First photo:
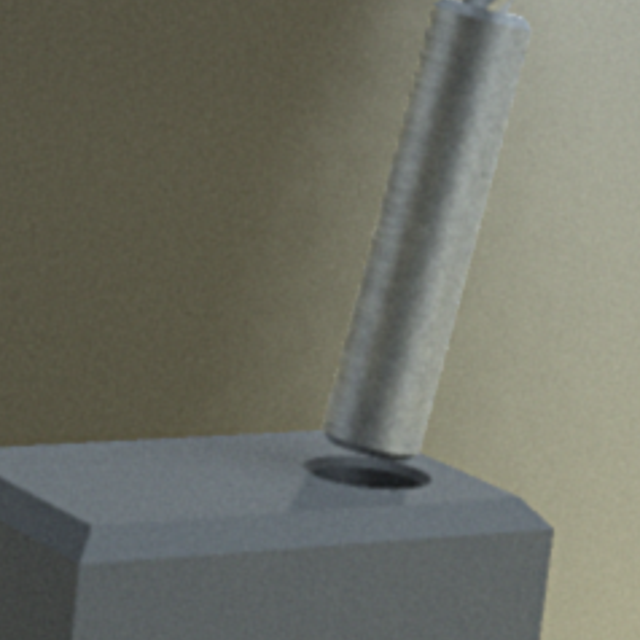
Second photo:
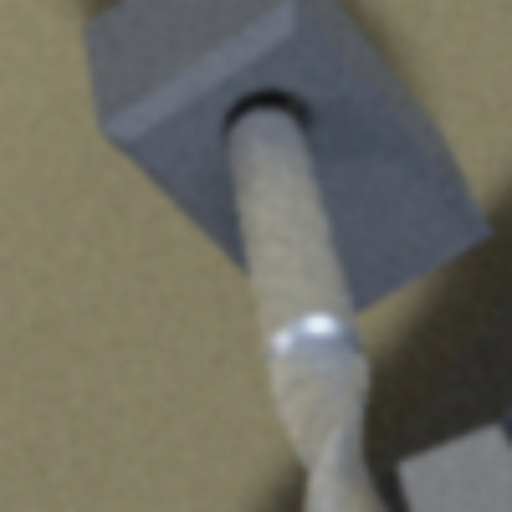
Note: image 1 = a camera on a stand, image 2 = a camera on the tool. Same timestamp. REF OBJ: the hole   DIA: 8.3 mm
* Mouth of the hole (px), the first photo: (367, 472)
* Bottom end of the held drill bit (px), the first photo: (367, 450)
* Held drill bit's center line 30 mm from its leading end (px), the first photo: (472, 54)
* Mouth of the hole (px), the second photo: (267, 127)
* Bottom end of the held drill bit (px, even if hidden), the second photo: (264, 138)
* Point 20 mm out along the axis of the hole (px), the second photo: (314, 268)
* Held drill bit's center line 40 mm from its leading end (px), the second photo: (331, 425)
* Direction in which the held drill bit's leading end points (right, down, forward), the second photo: [0.00, -0.37, 0.93]
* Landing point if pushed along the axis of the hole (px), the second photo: (261, 129)
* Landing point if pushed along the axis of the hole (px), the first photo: (365, 470)
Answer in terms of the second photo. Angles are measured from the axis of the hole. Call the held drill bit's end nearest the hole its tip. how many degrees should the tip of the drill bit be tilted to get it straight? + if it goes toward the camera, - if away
+9.3°
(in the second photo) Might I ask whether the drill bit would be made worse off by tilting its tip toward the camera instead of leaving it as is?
No
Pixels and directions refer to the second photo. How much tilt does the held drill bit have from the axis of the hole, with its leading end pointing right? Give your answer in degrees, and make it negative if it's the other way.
2.6
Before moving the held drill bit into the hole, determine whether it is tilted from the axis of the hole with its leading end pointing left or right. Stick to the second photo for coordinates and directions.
Right
